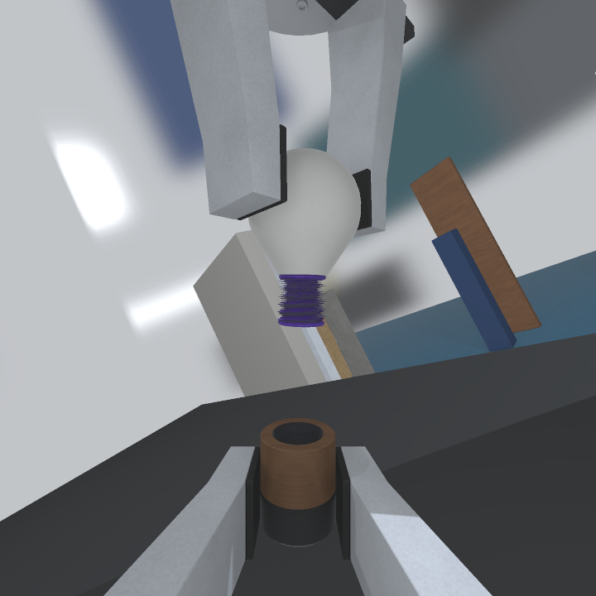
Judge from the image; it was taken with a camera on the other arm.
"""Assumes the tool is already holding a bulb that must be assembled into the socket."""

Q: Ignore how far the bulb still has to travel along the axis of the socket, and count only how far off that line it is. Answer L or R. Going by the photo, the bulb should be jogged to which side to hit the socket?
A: L

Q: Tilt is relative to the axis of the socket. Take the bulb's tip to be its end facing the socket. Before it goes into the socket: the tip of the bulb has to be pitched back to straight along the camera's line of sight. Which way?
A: Toward the lens

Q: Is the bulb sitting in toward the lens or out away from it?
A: in

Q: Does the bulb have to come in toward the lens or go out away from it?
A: out

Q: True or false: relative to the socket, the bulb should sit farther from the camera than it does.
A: True
